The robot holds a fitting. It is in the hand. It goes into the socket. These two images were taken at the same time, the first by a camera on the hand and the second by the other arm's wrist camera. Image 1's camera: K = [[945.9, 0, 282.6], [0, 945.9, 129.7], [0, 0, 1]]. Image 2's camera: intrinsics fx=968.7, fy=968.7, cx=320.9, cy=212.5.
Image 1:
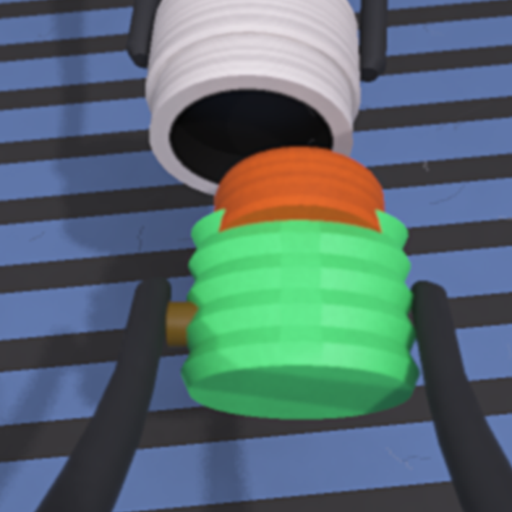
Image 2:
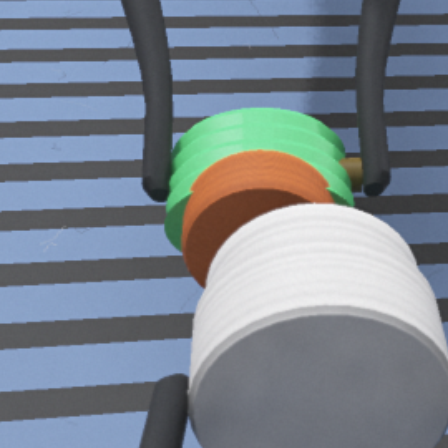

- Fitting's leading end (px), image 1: [299, 196]
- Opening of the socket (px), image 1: [251, 142]
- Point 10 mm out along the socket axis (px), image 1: [248, 195]
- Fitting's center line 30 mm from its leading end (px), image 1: [300, 387]
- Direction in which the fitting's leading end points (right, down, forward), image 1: [0.01, -0.78, 0.62]
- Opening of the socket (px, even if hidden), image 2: [313, 291]
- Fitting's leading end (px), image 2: [262, 251]
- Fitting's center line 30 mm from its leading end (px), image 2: [258, 151]
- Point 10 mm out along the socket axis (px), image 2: [309, 250]
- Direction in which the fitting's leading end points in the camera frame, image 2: [0.07, 0.57, -0.82]
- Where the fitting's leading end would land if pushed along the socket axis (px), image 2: [262, 292]
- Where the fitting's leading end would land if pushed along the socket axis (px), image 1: [299, 143]

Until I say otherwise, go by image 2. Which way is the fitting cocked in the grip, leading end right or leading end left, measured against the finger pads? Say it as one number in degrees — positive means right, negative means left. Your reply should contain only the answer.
0

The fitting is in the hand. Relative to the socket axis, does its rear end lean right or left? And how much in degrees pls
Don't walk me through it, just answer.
0 deg

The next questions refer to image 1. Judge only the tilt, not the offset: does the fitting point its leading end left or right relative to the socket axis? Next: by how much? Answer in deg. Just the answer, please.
0 deg

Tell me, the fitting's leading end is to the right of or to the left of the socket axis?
Right

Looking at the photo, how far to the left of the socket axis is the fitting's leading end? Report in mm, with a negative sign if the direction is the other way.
-7.5
